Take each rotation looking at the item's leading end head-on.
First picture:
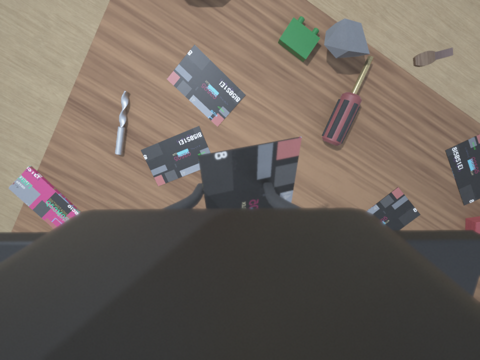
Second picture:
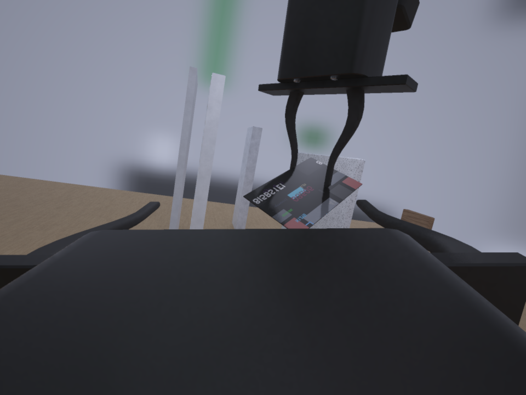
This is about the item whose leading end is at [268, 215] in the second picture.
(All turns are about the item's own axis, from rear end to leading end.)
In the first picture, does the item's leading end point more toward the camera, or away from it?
Away

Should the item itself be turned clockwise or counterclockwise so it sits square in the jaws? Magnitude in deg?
18 degrees counterclockwise
